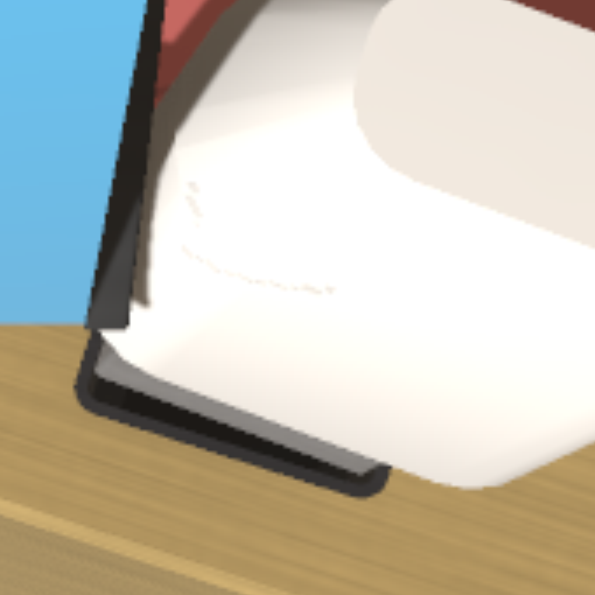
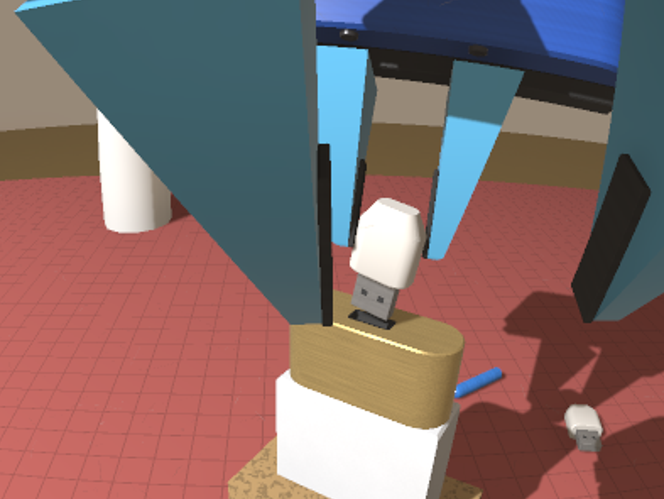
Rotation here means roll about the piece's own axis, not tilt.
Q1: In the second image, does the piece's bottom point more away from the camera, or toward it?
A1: Away

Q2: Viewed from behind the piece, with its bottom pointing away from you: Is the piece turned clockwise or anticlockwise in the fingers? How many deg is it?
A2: Clockwise, 20°

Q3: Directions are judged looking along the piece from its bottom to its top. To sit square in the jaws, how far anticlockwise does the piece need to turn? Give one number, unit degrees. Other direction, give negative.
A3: -20

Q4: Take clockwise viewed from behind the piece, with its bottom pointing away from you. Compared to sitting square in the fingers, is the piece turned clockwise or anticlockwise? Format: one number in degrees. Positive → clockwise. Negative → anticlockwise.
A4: +20

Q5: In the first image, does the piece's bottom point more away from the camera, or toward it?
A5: Away
